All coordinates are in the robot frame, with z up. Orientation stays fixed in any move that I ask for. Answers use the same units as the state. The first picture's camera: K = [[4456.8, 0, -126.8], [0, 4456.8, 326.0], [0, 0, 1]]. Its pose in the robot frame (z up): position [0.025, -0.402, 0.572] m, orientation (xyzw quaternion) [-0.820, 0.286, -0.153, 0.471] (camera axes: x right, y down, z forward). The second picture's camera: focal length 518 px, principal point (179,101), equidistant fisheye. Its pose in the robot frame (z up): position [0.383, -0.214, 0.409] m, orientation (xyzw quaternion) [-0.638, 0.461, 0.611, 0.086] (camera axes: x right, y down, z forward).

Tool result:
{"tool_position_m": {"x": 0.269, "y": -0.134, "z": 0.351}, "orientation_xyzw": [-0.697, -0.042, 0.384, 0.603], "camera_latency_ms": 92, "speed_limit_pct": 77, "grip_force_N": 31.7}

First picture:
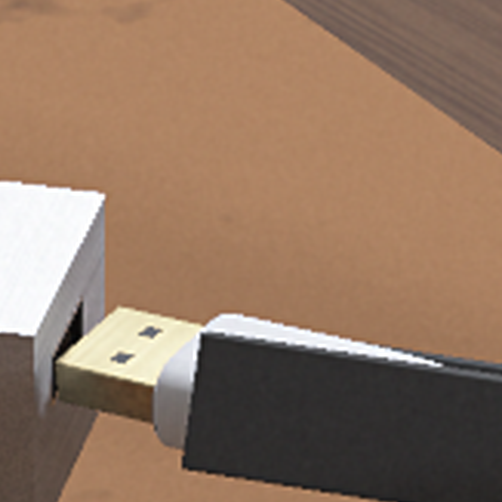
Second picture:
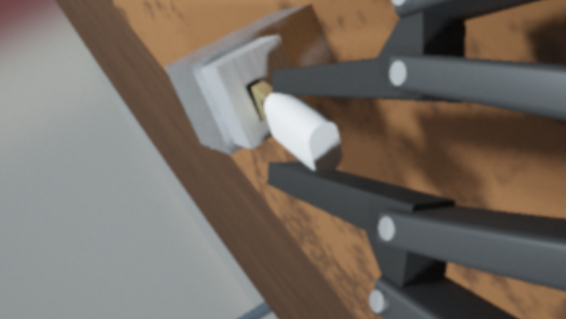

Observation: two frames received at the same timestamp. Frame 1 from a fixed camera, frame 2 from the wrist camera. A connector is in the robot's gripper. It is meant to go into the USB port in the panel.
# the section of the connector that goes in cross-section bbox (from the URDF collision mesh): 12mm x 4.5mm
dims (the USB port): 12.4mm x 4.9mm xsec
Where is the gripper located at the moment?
{"x": 0.269, "y": -0.134, "z": 0.351}
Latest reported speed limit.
77%
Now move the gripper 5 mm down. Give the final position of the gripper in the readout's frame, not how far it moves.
{"x": 0.269, "y": -0.134, "z": 0.346}
